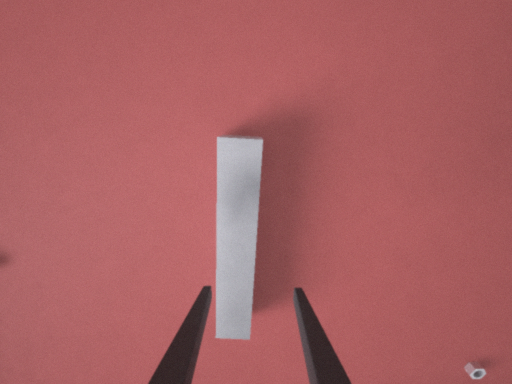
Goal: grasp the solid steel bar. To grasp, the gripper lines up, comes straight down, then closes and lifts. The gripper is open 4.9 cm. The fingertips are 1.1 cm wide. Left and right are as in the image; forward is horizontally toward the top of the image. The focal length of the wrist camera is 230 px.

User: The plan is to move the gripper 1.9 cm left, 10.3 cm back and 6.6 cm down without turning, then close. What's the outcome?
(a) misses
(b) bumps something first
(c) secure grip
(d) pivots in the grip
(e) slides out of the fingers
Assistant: d

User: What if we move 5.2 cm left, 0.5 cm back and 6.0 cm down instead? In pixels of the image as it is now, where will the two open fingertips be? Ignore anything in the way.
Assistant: (164, 246) and (221, 247)

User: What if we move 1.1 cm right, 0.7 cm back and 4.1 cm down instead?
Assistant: (235, 261) and (298, 263)

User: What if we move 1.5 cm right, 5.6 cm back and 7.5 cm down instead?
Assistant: (244, 285) and (293, 286)

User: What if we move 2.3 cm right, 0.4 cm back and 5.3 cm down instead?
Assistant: (251, 250) and (311, 251)

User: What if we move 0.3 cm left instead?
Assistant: (206, 292) and (288, 293)

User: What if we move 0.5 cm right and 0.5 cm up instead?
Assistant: (218, 296) and (302, 298)

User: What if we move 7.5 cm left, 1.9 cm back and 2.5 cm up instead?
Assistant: (59, 356) and (155, 358)

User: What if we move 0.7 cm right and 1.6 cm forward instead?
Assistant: (222, 269) and (306, 270)
